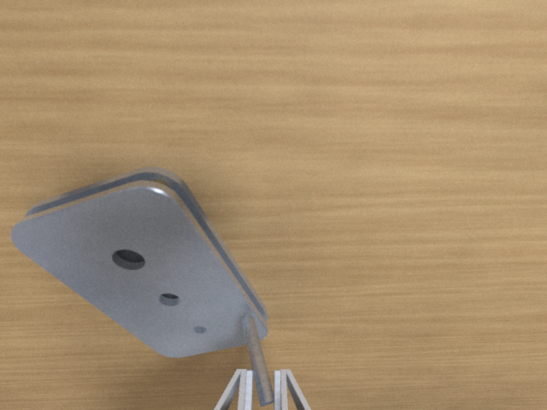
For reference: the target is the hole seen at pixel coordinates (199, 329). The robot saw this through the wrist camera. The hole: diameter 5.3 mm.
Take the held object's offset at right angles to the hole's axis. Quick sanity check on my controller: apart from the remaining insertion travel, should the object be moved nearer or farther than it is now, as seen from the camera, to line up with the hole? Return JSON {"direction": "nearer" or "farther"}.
{"direction": "farther"}
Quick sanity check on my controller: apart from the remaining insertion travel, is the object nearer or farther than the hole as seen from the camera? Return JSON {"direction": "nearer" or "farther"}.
{"direction": "nearer"}
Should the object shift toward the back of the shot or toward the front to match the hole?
Toward the back
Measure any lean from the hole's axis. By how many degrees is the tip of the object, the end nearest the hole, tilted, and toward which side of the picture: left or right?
15° to the left
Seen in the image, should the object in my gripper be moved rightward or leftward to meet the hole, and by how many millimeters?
Leftward, 16.5 mm
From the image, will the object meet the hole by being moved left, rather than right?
Yes
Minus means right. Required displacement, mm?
16.5 mm
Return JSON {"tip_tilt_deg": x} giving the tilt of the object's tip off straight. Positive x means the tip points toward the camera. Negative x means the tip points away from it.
{"tip_tilt_deg": 5}
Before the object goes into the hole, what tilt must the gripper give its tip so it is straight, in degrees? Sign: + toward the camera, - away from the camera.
-5°
